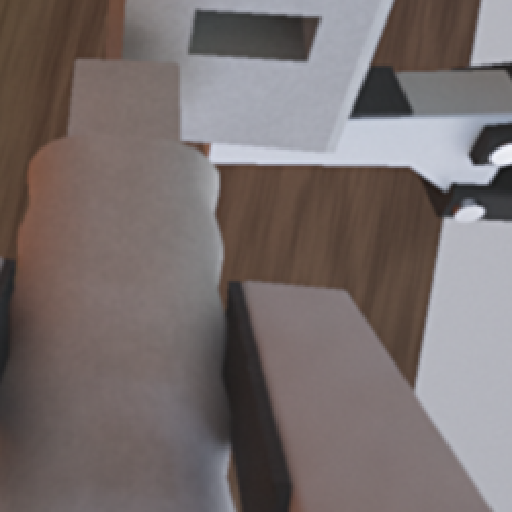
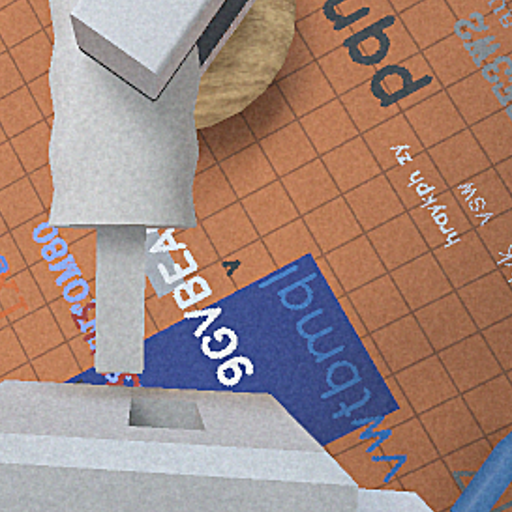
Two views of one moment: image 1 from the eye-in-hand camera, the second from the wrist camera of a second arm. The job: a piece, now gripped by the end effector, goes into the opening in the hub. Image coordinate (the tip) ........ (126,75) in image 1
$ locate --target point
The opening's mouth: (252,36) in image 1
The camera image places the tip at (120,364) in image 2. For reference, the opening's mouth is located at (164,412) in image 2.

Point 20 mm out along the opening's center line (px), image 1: (261,164)
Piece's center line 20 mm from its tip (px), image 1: (120,207)
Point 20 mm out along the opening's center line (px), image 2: (174,220)
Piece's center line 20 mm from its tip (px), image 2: (122,203)
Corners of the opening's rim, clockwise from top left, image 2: (131,398), (195,401), (206,430), (128,426)
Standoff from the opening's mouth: 0.3 cm
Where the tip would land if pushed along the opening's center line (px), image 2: (119,386)
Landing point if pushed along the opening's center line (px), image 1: (127,60)
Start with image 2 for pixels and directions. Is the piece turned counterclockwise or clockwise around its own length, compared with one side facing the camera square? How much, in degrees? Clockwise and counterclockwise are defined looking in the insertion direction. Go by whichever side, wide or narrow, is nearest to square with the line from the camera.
1 degree clockwise
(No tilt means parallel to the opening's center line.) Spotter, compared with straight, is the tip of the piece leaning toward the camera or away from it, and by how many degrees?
Away from the camera, 2°
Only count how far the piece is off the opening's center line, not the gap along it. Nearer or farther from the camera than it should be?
farther
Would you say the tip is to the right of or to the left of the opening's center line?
Left
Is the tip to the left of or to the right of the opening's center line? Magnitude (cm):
0.5 cm left
